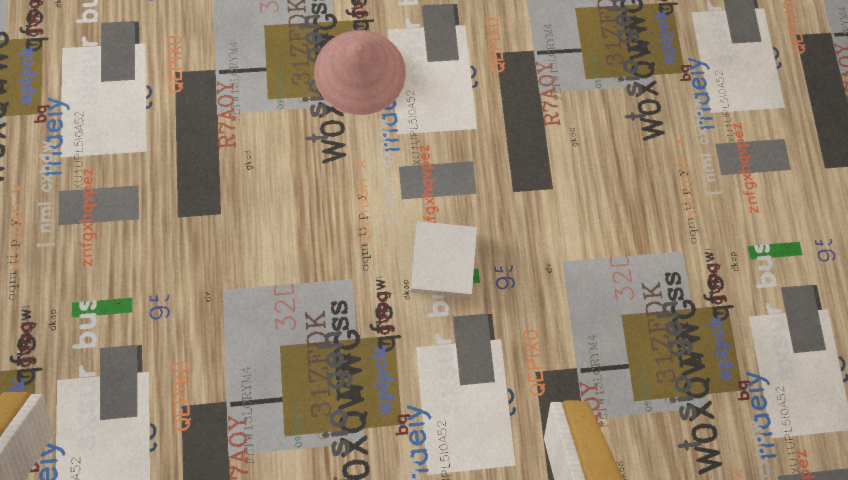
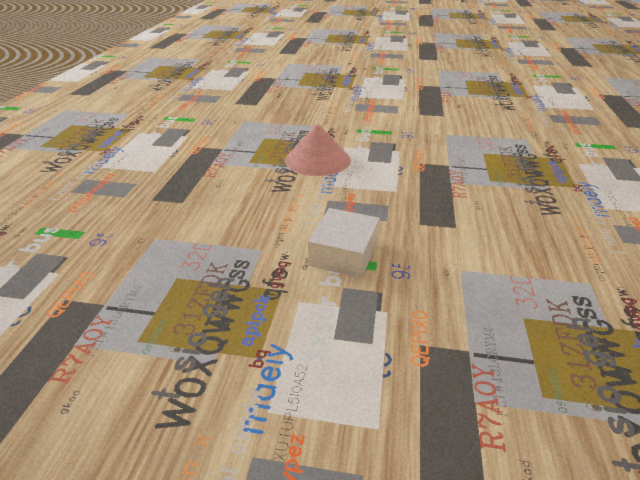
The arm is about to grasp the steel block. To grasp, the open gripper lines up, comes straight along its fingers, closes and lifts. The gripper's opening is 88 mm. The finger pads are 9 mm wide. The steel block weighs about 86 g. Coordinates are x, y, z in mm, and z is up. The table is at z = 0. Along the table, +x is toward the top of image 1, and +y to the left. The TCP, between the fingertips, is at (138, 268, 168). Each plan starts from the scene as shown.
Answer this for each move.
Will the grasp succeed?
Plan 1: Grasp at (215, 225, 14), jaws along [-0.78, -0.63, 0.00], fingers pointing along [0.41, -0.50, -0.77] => No.
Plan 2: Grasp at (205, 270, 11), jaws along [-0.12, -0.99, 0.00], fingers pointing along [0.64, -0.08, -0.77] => No.
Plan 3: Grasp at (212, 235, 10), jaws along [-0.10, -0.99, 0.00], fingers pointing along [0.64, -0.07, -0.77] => Yes.
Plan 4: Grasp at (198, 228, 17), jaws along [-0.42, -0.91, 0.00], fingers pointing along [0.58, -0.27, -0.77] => No.
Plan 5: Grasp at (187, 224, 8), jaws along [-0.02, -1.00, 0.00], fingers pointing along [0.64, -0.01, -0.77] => Yes.
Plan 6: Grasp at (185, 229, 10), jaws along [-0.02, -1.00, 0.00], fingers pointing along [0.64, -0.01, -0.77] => Yes.
